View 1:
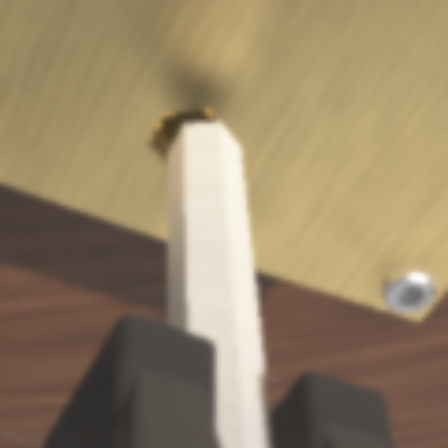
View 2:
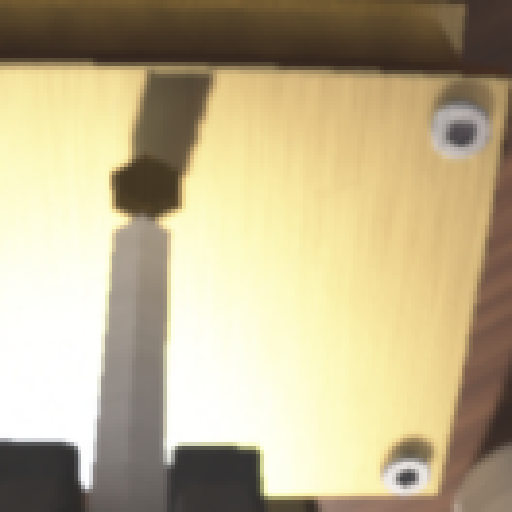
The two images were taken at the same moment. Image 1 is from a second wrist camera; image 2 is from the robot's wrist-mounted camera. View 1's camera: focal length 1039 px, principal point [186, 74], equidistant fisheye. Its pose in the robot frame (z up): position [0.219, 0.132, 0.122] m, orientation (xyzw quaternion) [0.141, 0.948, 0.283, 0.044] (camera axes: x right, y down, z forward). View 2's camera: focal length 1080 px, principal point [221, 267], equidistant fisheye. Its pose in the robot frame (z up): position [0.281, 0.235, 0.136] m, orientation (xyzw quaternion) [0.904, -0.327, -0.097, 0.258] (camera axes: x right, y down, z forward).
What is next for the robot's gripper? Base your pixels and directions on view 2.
Swing the held workpiece's rear end 2.6° to the left and 5.9° toward the viewer, pivoting on its tip. Move the held workpiece 3.3 mm toward the viewer. Then push it straight in.
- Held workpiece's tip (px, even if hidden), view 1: [204, 148]
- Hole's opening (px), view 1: [189, 141]
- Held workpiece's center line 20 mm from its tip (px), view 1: [210, 264]
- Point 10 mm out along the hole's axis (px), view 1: [188, 200]
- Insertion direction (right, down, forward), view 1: [0.00, -0.55, 0.84]
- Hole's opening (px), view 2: [147, 191]
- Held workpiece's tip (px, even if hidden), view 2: [142, 240]
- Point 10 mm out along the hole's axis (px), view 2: [140, 237]
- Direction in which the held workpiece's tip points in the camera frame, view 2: [-0.02, -0.62, 0.79]
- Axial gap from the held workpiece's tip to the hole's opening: 5.0 mm
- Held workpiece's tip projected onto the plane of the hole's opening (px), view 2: [145, 218]
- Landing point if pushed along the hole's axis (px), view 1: [203, 120]
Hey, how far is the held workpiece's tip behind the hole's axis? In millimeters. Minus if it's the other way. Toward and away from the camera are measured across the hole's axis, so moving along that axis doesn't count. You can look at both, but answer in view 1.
-2.9
